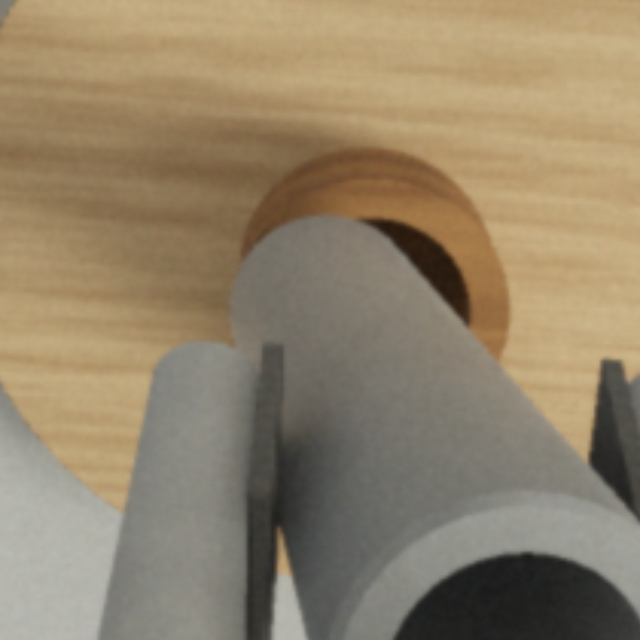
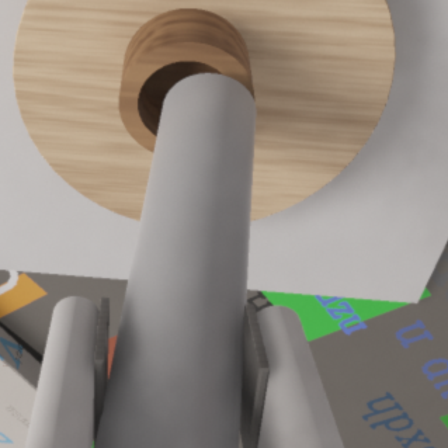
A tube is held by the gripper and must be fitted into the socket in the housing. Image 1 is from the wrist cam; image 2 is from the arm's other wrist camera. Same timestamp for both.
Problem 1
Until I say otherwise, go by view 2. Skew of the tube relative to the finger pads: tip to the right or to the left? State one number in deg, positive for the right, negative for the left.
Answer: 7
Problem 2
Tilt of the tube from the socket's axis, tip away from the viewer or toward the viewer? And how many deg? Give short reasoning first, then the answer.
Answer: Tip at (208, 112)
50 mm back along its center line: (188, 270)
If it were straight, that would be at (216, 255)
The difference has a component of 15.6 px away from the viewer
At about 3.78 px/mm, that's 15.6 / 3.78 = 4.1 mm
Its rear end leans asin(4.1 / 50) = 5° that way, so its tip points toward the viewer
Final answer: toward, 5°
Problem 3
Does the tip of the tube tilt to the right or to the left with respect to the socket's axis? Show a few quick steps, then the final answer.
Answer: Tip at (208, 112)
50 mm back along its center line: (188, 270)
If it were straight, that would be at (216, 255)
The difference has a component of 27.6 px to the left
At about 5.33 px/mm, that's 27.6 / 5.33 = 5.2 mm
Its rear end leans asin(5.2 / 50) = 6° that way, so its tip points to the right
Final answer: right
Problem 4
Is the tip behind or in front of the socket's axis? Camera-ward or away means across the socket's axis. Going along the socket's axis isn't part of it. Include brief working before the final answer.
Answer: View 2: tip at (208, 112), socket at (185, 104)
View 1: tip at (324, 308), socket at (371, 313)
Let g be the gap along the axis, d the offset away from view 2's camera, and s the offset to the right in view 2
s ≈ 5.5 mm
In view 2 it looks 2.0 mm out along the axis: 0.52 g + 0.85 d - 0.03 s = 2.0
In view 1 it looks -1.3 mm out along the axis: 0.3 g - 0.95 d - 0.05 s = -1.3
Solving: g = 1.6 mm, d = 1.6 mm
Final answer: behind
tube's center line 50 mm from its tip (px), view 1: (387, 430)
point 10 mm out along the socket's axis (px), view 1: (375, 340)
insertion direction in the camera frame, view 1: [0.04, -0.22, 0.97]
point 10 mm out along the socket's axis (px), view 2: (185, 127)
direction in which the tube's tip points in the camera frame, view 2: [0.19, -0.72, 0.67]
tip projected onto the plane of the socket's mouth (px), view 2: (208, 108)
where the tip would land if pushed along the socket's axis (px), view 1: (324, 304)
